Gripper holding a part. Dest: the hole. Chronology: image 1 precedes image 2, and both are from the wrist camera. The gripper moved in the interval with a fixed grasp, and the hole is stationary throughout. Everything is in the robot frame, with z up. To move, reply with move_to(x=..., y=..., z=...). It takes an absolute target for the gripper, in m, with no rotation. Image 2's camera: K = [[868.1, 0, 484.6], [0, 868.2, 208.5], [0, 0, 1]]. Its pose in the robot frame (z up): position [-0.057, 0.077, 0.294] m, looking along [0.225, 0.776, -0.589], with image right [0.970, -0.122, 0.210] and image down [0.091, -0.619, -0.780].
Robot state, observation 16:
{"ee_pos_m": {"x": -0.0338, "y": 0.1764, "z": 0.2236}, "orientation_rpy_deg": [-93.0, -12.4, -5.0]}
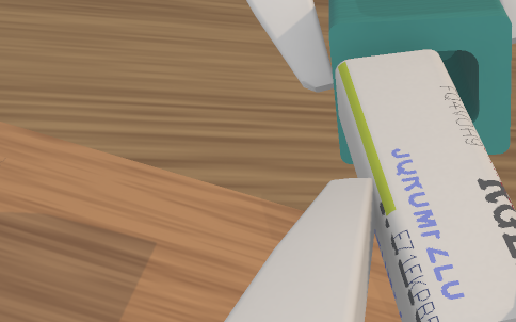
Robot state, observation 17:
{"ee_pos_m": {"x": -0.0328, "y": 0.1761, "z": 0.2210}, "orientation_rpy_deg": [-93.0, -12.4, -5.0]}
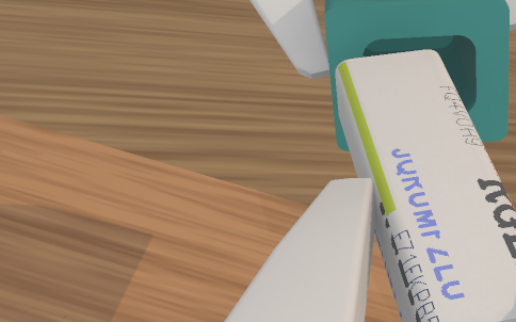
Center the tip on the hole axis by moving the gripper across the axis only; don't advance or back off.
move_to(x=-0.0271, y=0.1762, z=0.2221)

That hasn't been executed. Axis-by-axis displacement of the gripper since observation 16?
{"x": 0.0010, "y": -0.0003, "z": -0.0026}

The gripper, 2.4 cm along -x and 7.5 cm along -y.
move_to(x=-0.0568, y=0.1011, z=0.2210)
